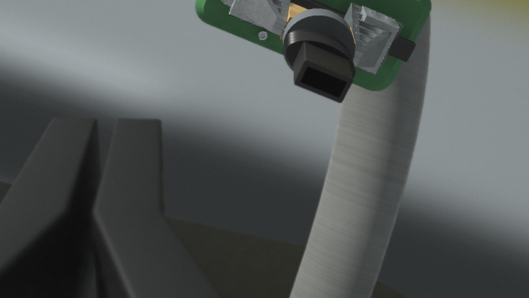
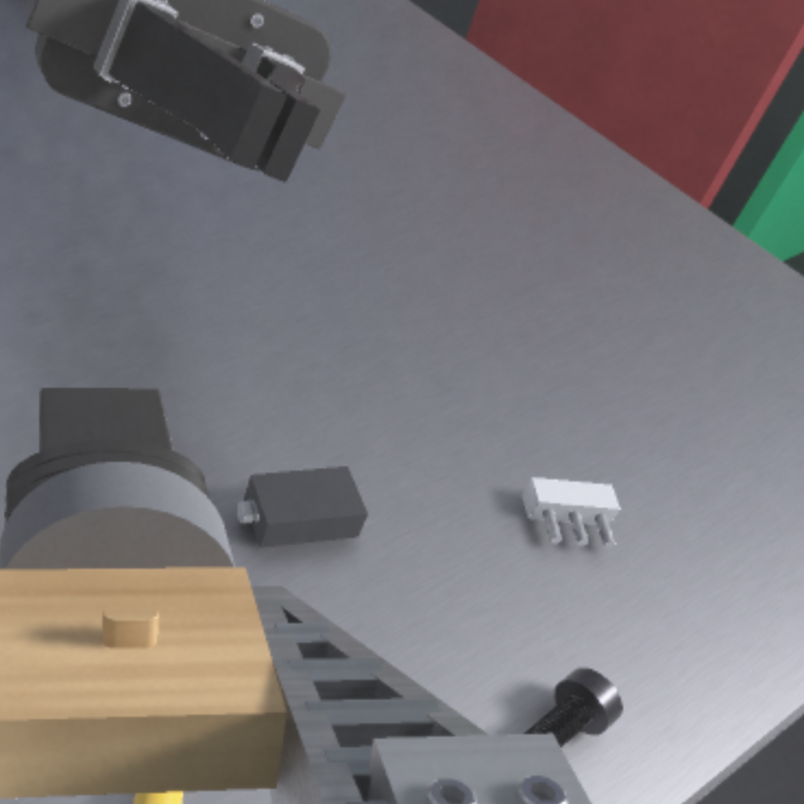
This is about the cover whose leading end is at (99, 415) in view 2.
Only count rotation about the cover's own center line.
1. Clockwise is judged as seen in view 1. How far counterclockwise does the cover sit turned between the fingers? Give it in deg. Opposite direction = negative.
0
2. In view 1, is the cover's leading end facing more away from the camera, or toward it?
Toward
